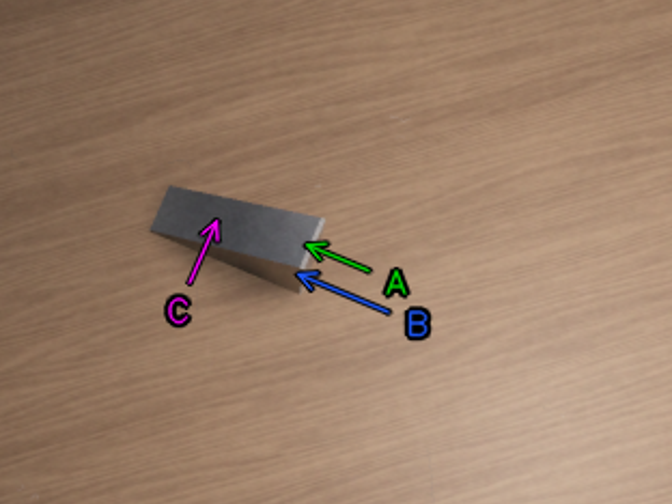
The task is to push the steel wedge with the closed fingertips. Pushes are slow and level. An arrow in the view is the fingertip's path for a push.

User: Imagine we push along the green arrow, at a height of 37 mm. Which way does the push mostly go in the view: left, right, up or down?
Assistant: left

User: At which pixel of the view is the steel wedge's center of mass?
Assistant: [255, 240]

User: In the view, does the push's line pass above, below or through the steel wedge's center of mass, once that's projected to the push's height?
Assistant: Through it

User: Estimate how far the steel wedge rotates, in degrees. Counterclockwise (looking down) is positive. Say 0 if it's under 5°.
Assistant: 0
